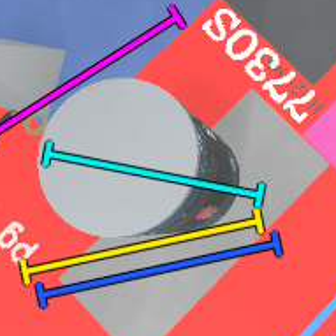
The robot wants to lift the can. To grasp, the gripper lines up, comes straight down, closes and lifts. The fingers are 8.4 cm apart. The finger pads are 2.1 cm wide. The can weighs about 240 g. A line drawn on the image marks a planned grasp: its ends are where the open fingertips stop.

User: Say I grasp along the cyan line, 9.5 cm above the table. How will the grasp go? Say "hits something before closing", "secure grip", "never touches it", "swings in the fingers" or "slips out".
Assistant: secure grip
